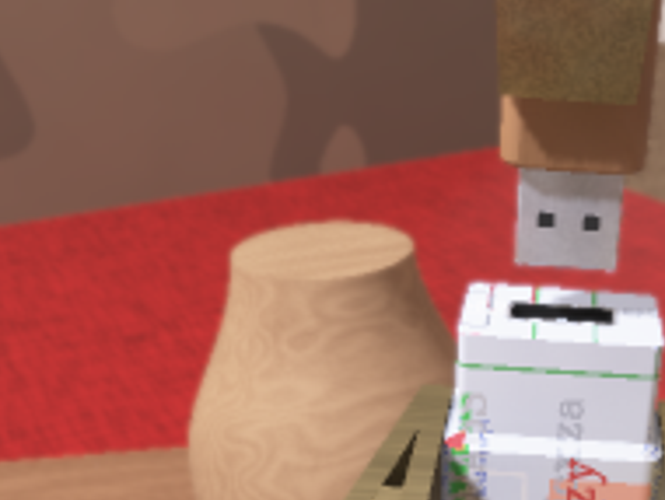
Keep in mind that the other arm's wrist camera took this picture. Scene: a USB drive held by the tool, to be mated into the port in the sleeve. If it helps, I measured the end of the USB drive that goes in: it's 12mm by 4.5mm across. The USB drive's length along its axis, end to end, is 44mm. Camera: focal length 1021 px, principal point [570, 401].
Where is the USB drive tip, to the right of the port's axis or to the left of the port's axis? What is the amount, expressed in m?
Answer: 0.0000 m

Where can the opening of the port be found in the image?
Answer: [562, 313]

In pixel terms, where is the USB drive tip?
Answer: [565, 261]

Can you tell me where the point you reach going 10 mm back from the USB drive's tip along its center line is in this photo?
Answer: [571, 179]

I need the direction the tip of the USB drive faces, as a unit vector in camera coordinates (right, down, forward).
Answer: [-0.07, 0.89, 0.46]

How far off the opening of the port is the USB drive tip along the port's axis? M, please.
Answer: 0.0068 m

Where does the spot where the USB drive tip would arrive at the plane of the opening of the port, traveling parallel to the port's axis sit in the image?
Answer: [562, 313]

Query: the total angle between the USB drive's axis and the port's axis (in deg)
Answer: 0
